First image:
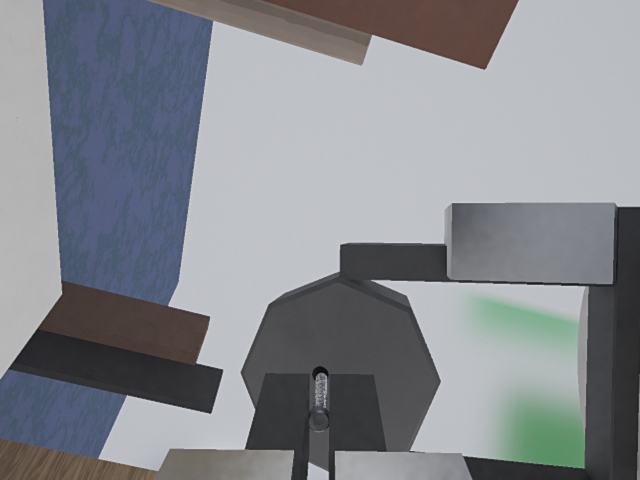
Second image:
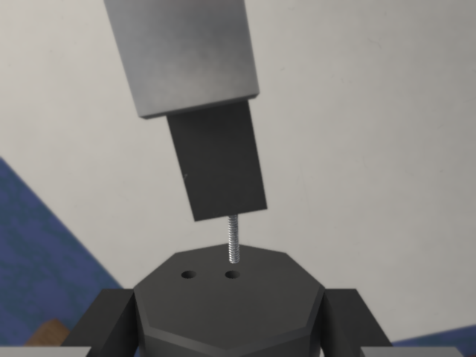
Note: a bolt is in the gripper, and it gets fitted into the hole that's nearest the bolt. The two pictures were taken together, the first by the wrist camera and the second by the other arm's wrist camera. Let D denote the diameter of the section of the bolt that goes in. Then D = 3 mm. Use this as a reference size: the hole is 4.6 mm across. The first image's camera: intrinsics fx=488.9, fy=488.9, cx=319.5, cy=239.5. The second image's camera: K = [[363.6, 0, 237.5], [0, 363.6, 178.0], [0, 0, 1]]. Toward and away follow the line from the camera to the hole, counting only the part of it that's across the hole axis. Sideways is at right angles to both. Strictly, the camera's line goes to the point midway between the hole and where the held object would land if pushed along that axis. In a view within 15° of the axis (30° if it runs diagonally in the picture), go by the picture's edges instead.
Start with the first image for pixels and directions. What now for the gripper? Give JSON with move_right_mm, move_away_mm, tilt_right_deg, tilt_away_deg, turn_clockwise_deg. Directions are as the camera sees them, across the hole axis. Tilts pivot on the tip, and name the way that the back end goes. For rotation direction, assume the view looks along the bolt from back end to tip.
{"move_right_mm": -0.7, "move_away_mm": 0.9, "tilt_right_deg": -6, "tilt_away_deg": 1, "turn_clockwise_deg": 0}
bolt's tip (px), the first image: (321, 378)
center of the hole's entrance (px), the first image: (320, 374)
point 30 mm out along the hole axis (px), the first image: (302, 417)
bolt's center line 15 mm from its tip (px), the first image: (320, 400)
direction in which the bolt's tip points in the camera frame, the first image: [0.02, -0.05, 1.00]
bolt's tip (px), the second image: (234, 260)
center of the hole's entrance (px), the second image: (232, 274)
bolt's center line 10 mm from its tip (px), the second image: (233, 230)
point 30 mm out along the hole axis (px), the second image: (232, 177)
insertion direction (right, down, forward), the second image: [0.00, 0.96, 0.28]
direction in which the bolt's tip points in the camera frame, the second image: [0.02, 0.93, 0.37]
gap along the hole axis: 5 mm
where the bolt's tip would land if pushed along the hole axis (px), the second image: (234, 276)
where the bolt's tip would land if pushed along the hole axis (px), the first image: (323, 372)
